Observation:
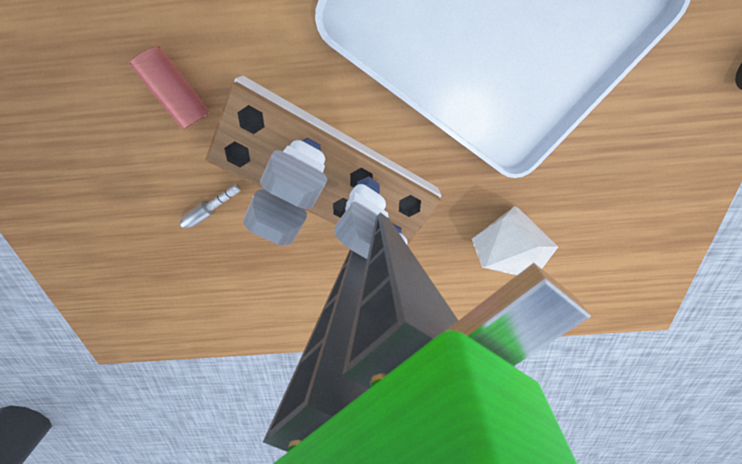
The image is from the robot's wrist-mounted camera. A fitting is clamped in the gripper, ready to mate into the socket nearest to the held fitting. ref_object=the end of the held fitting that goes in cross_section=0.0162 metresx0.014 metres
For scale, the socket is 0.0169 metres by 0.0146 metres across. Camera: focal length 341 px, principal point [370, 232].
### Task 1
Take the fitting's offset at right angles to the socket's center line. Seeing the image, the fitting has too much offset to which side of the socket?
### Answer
The right
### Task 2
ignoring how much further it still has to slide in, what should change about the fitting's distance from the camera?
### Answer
make it closer
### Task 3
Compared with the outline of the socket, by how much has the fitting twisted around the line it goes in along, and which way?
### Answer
Clockwise, 5.0°.
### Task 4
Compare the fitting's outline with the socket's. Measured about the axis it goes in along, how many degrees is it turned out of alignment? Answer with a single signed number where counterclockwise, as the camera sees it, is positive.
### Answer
-5.0 degrees
